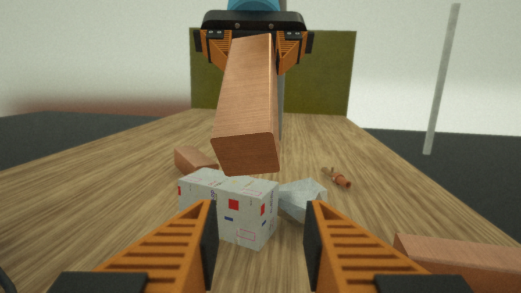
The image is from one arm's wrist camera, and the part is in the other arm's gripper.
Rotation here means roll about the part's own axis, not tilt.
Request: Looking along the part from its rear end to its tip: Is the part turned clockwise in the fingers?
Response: Yes
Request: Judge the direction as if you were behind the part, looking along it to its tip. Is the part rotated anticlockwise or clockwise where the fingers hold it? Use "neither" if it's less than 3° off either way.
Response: Clockwise
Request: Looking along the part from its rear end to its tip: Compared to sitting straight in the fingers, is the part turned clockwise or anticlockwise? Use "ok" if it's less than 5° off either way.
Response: Clockwise
